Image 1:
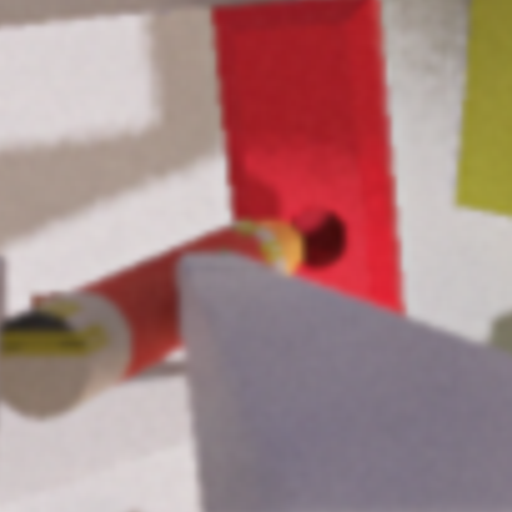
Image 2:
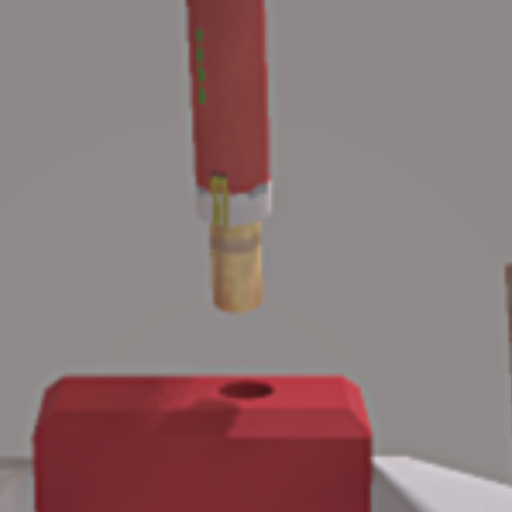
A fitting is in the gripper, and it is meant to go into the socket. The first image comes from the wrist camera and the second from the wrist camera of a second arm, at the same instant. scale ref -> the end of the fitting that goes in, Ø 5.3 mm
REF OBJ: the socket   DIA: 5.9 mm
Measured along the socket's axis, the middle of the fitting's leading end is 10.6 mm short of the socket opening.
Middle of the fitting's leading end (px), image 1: (275, 248)
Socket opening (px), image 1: (316, 238)
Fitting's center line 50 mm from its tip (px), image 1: (85, 341)
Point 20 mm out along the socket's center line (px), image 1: (296, 275)
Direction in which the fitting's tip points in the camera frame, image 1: [0.35, -0.16, 0.92]
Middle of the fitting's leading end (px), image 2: (237, 302)
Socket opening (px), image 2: (245, 389)
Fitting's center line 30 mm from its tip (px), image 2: (226, 24)
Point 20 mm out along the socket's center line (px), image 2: (246, 208)
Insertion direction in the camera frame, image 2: [0.00, 0.93, 0.37]
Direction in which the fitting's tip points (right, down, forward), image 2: [0.04, 0.86, 0.51]
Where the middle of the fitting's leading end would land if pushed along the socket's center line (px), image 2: (237, 398)
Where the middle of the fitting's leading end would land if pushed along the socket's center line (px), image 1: (286, 230)

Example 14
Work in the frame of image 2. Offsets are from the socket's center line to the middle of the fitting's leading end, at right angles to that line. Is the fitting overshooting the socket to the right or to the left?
left

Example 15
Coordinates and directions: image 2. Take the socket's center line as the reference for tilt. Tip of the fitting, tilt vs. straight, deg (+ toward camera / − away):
-9°

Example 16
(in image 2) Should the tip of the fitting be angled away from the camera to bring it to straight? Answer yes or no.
no

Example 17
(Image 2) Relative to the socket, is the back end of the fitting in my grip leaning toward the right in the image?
No

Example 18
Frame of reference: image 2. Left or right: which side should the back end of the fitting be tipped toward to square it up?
Right

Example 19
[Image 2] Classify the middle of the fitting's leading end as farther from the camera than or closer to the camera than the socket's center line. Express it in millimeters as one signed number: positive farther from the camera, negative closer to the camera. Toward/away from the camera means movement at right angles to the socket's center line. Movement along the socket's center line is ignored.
-2.8

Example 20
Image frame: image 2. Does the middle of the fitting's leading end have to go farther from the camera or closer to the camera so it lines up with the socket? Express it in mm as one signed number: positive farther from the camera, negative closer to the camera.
2.8

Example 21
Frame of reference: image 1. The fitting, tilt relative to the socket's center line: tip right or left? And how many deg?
Right, 10°

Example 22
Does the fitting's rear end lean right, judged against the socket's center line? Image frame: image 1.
No
